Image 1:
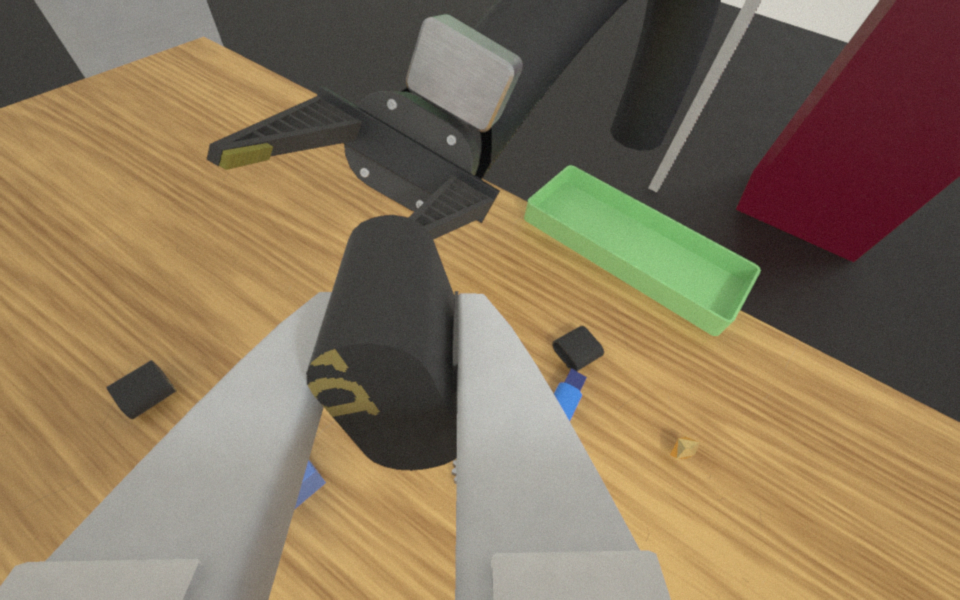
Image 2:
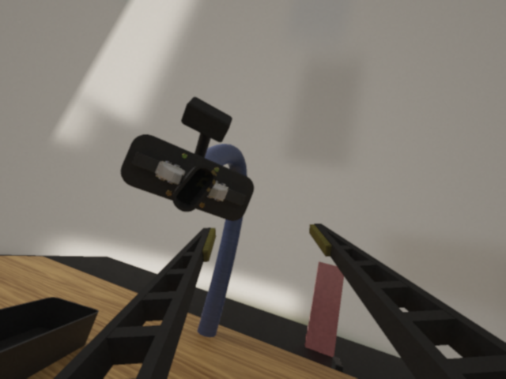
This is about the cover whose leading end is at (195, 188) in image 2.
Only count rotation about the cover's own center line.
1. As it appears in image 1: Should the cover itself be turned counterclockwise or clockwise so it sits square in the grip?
clockwise
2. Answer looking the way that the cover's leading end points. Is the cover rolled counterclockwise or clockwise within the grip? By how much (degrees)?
counterclockwise, 16.0°
